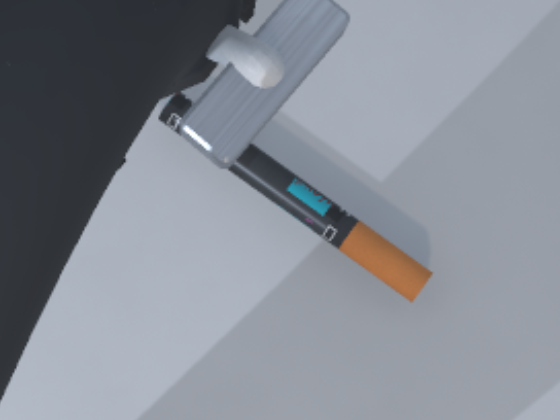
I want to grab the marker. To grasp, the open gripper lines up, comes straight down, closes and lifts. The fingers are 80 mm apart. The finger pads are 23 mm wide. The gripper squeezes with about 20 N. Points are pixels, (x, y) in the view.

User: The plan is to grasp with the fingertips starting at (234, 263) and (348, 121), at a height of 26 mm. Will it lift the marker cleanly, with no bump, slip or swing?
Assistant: No
